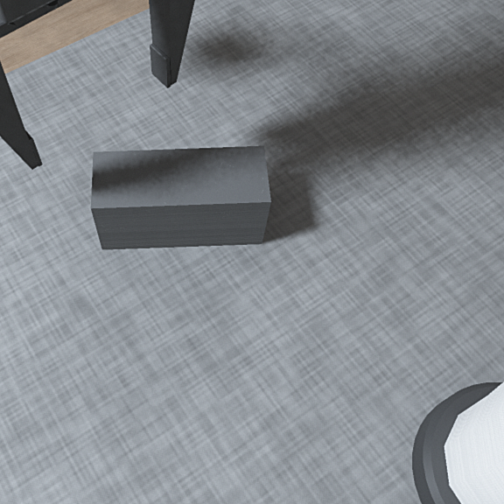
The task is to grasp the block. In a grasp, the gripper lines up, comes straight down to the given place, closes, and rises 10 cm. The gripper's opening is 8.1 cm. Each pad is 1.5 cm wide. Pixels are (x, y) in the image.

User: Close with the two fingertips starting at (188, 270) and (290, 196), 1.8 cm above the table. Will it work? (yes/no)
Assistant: no
